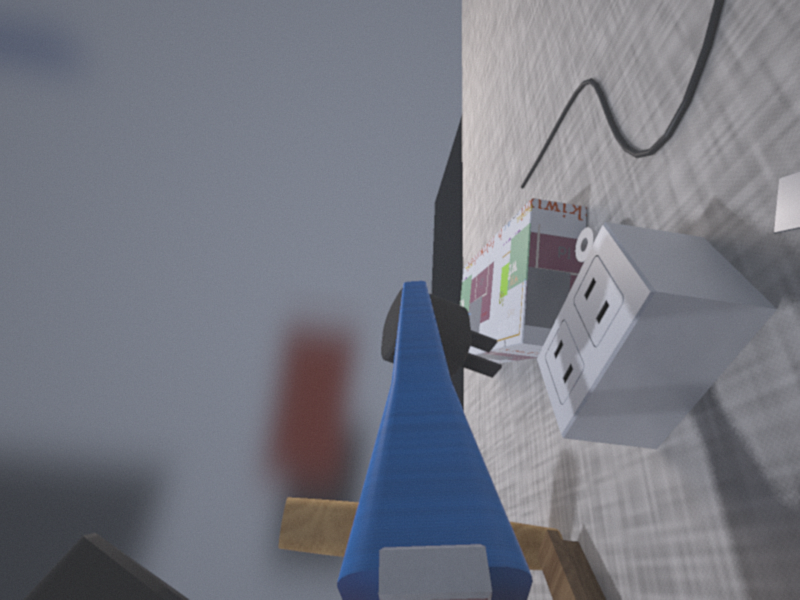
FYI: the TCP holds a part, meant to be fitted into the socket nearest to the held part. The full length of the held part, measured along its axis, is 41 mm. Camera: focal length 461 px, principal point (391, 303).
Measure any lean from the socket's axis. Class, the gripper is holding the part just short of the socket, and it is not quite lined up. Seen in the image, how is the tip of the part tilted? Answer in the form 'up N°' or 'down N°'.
down 12°

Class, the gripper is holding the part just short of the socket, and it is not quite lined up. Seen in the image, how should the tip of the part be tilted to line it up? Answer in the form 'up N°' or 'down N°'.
up 12°

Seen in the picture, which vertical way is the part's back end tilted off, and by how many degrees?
Up, 12°

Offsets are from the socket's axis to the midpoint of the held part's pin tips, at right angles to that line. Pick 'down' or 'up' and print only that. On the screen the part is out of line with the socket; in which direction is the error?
down

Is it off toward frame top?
No

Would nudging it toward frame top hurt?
No

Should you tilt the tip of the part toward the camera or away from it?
toward

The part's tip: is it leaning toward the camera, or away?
away

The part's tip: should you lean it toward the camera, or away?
toward
